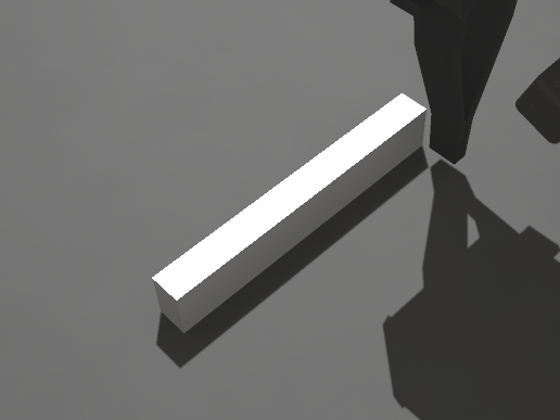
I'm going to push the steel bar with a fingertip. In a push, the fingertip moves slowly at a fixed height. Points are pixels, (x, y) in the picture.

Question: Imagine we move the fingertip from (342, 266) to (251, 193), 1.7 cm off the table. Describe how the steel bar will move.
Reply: It slides, and turns clockwise by about 25° (seen from above).
